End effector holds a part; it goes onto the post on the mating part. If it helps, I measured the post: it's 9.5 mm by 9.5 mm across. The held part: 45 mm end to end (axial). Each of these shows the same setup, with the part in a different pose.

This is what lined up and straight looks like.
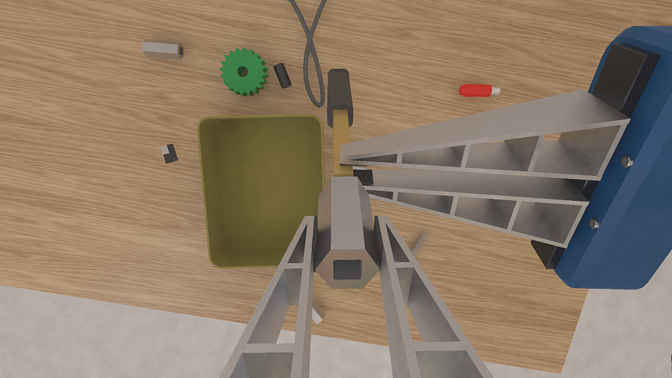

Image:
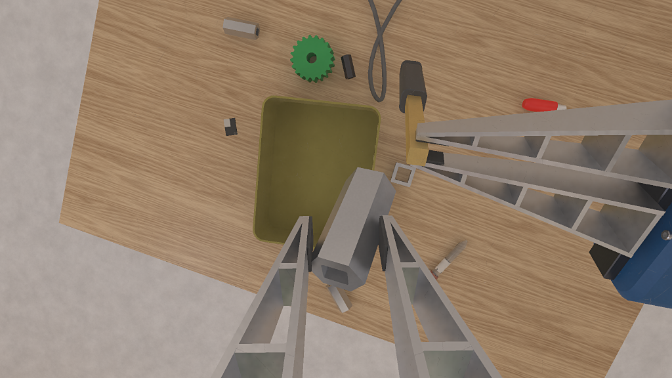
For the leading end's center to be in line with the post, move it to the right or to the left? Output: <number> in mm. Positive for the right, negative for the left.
21

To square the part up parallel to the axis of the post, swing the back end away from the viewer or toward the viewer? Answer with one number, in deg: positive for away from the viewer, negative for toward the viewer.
-15.6

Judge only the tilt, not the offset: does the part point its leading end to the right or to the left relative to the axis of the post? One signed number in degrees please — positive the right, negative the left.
12.9
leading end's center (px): (370, 185)

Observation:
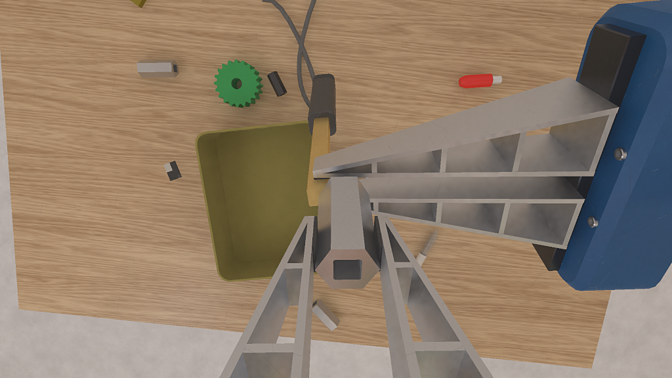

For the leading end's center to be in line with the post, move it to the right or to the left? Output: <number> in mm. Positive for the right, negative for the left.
-12

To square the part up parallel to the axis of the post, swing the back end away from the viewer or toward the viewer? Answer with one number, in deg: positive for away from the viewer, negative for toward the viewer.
0.0

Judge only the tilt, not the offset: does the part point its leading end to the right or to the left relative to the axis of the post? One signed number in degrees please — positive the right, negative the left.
0.0
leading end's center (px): (343, 194)
